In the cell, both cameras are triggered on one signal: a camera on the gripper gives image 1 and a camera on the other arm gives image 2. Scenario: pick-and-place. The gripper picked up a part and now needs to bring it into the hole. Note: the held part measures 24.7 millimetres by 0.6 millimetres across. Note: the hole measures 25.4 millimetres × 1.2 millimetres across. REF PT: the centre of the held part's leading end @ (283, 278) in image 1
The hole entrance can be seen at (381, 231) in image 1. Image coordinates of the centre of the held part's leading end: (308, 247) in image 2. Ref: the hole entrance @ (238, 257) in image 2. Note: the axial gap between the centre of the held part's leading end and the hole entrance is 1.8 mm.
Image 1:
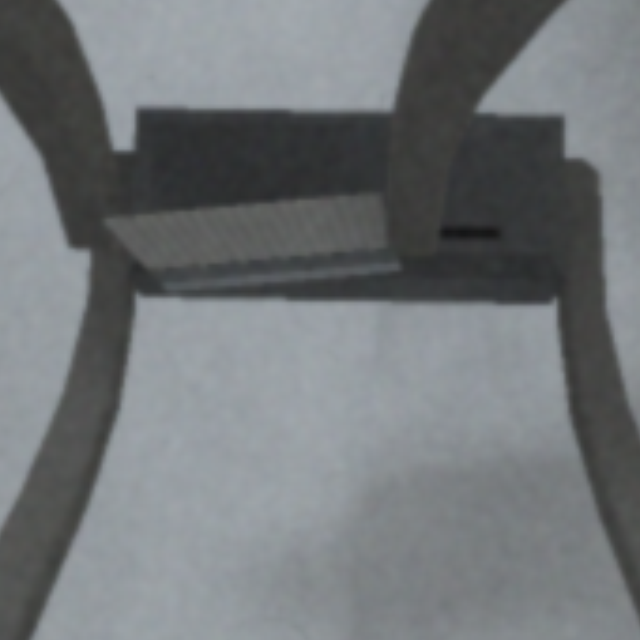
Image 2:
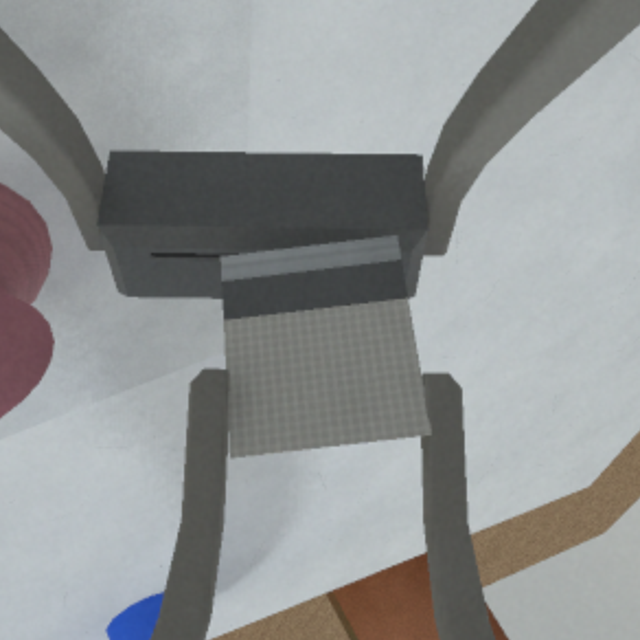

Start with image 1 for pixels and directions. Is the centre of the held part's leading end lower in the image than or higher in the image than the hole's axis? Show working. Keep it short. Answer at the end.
Leading end at (283, 278), hole at (381, 231)
Gap along the axis ≈ 1.8 mm
Pushed straight in, it lands at (284, 282)
Its miss has a component of 51.0 px toward the bottom of the picture
Scale that way ≈ 9.15 px/mm
Offset = 51.0 / 9.15 = 5.6 mm
Final answer: Lower
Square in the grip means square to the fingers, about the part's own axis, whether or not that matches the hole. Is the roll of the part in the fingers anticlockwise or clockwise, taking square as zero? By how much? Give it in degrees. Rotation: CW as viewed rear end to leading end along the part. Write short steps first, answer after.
Across its leading end, its midline runs from (172, 288) to (396, 268)
Square in the fingers, that would run from (172, 279) to (397, 278)
So it's rolled about 5° anticlockwise
Final answer: Anticlockwise, 5°
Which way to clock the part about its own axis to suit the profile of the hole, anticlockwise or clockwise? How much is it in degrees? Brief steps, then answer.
Across its leading end, its midline runs from (172, 288) to (396, 268)
Matched to the hole, that would run from (172, 279) to (397, 278)
So it's rolled about 5° anticlockwise
Final answer: Clockwise, 5°
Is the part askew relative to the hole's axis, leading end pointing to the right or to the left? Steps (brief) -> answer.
Leading end at (283, 278)
20 mm back along its center line: (256, 232)
If it were straight, that would be at (278, 233)
The difference has a component of 22.6 px to the left
At about 10.74 px/mm, that's 22.6 / 10.74 = 2.1 mm
Its rear end leans asin(2.1 / 20) = 6° that way, so its leading end points to the right
Final answer: Right
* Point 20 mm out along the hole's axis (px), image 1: (388, 181)
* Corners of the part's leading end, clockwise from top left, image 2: (223, 256), (393, 235), (394, 237), (224, 258)
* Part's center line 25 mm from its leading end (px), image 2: (327, 415)
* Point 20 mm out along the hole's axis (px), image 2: (229, 384)
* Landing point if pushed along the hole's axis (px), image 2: (309, 236)
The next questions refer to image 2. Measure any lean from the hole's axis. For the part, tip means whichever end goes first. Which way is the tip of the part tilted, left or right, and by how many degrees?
Left, 6 degrees
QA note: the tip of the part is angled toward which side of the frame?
Left
